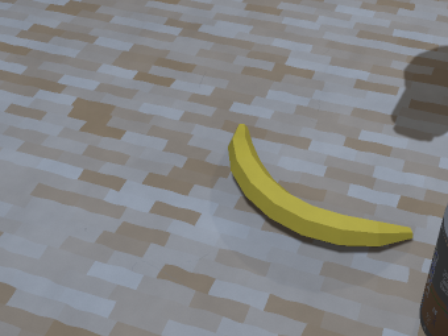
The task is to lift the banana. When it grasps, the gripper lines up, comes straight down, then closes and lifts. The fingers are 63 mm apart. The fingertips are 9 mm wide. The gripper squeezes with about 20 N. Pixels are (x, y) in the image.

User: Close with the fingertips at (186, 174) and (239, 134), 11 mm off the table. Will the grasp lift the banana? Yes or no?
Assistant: No
